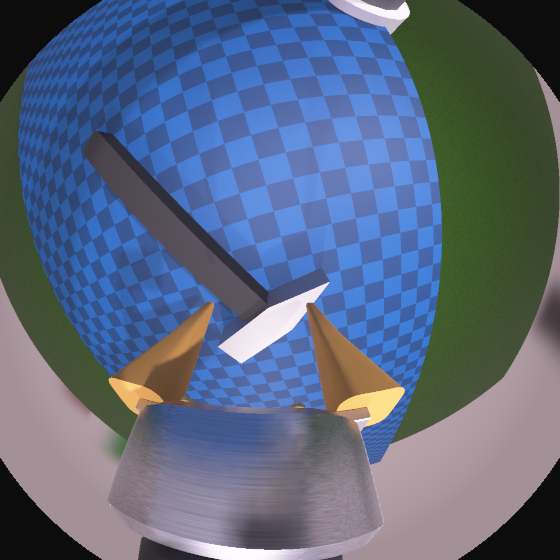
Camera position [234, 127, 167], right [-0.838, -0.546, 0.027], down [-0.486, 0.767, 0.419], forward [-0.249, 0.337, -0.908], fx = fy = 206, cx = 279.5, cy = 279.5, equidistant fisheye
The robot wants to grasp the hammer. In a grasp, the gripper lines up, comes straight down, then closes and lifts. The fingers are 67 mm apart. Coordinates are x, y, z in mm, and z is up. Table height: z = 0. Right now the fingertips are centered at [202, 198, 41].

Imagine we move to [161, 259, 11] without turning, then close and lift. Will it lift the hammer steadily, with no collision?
No

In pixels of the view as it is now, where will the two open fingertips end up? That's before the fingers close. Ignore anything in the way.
[233, 348] and [297, 349]

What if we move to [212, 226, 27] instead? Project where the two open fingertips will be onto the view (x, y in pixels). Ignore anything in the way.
[195, 312] and [273, 314]

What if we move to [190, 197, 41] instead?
[228, 311] and [319, 311]

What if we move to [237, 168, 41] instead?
[187, 246] and [289, 244]

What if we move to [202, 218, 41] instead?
[204, 322] and [290, 324]
